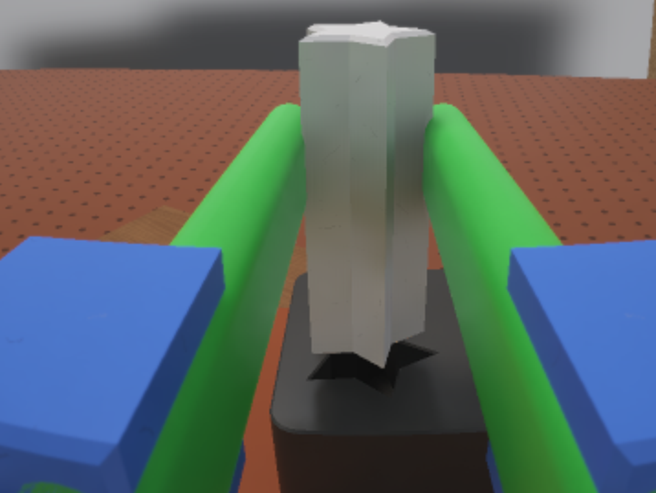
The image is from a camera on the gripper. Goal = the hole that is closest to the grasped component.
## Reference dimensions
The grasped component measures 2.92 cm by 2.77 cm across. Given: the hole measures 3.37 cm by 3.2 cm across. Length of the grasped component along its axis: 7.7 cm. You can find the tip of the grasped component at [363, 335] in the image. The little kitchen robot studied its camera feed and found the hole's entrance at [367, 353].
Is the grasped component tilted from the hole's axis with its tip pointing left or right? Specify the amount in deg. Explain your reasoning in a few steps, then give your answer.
Tip at [363, 335]
50 mm back along its center line: [362, 152]
If it were straight, that would be at [363, 152]
The difference has a component of 0.9 px left
At about 4.54 px/mm, that's 0.9 / 4.54 = 0.2 mm
Its back end leans asin(0.2 / 50) = 0° that way
Answer: 0 degrees

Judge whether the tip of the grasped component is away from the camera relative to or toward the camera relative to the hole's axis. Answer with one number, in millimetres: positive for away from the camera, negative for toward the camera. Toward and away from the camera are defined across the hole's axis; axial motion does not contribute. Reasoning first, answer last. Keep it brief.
Tip at [363, 335], hole at [367, 353]
Gap along the axis ≈ 6.3 mm
Pushed straight in, it lands at [363, 354]
Its miss has a component of 1.0 px toward the camera
Scale that way ≈ 2.36 px/mm
Offset = 1.0 / 2.36 = 0.4 mm
Answer: -0.4
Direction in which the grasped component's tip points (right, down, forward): [0.00, 0.96, 0.27]
